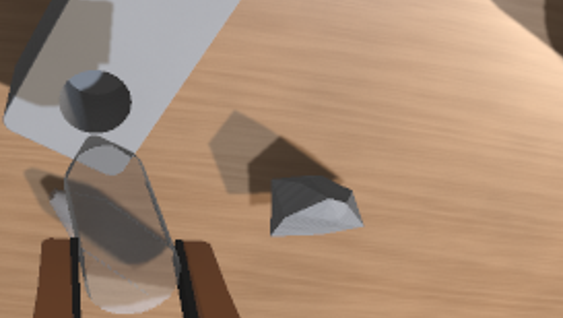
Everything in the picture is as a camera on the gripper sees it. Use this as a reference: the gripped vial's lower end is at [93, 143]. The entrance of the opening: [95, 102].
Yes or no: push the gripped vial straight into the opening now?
No. Swing the gripped vial's back end 10° left and 2° away from the camera, pivoting on its leading end. Shift the gripped vial 5.0 mm away from the camera. Then push it straight in.
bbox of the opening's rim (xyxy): [58, 70, 131, 133]
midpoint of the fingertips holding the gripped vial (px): [125, 247]
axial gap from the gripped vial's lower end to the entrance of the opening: 30.7 mm
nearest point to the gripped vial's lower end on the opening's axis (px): [92, 159]
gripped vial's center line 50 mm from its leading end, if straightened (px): [87, 270]
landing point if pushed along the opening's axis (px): [95, 87]
